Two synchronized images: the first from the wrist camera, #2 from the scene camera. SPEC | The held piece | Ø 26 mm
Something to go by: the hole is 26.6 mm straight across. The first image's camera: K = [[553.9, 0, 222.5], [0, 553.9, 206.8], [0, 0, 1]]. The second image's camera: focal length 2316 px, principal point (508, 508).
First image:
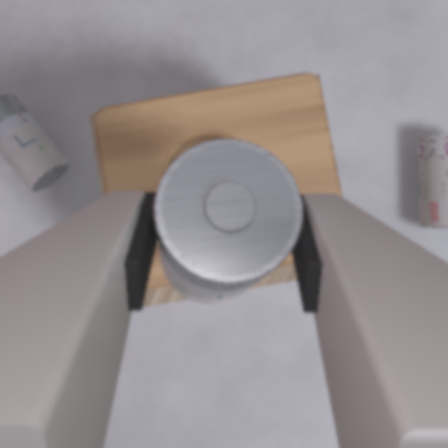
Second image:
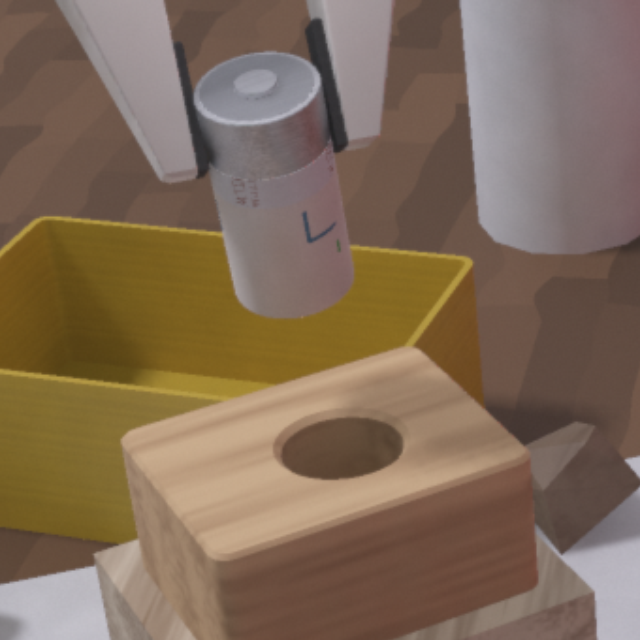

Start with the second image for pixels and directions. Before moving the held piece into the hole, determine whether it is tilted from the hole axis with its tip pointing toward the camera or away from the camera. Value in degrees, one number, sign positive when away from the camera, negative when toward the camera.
+11
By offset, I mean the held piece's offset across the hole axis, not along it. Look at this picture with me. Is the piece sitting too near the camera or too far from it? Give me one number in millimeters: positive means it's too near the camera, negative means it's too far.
-23.6 mm
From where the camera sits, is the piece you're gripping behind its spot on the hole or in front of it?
Behind
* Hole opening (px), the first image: (208, 175)
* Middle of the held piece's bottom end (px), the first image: (210, 254)
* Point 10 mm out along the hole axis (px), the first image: (207, 171)
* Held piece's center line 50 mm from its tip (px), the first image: (229, 208)
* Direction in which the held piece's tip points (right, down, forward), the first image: [-0.09, 0.24, 0.97]
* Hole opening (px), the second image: (341, 442)
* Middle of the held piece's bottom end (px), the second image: (294, 281)
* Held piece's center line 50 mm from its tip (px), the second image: (256, 86)
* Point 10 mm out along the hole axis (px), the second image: (336, 402)
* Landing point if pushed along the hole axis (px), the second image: (308, 391)
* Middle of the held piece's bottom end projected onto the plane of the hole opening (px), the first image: (212, 253)
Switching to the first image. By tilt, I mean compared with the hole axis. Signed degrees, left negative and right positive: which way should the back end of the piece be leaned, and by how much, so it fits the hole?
-5°
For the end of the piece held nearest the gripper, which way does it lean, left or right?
right
